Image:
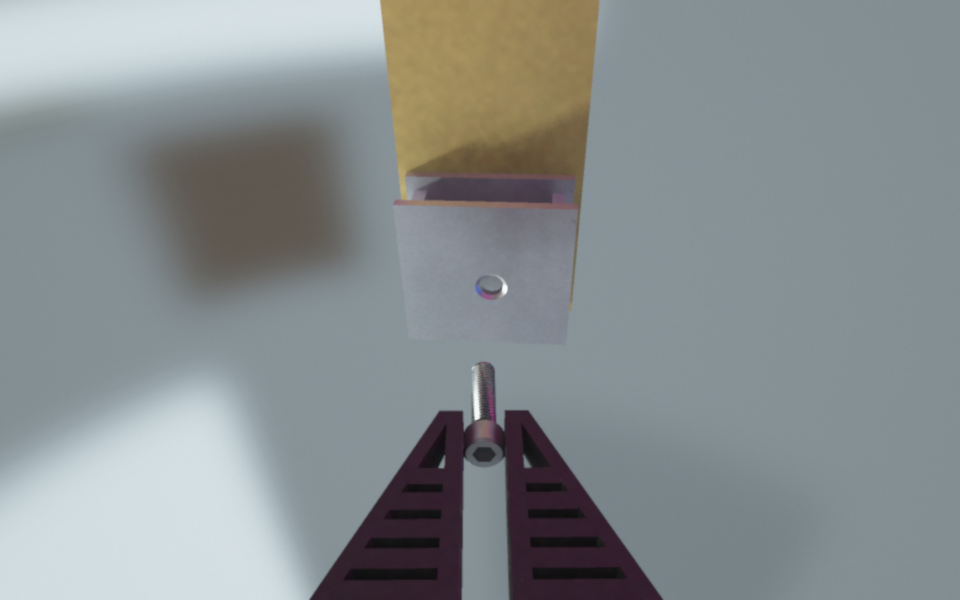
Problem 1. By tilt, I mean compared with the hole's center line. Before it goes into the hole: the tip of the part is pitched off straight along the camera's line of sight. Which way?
Away from the lens
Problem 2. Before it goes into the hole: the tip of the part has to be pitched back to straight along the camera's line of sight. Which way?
Toward the lens
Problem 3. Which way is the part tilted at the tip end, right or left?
Left
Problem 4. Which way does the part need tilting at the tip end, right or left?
Right
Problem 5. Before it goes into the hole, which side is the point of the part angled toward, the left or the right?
It's angled toward the left.
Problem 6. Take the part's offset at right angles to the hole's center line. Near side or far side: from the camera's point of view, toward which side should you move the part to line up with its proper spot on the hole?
Near side
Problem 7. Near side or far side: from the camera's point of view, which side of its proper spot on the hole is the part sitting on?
Far side
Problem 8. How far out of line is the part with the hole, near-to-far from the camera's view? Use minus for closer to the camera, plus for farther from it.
+8 mm
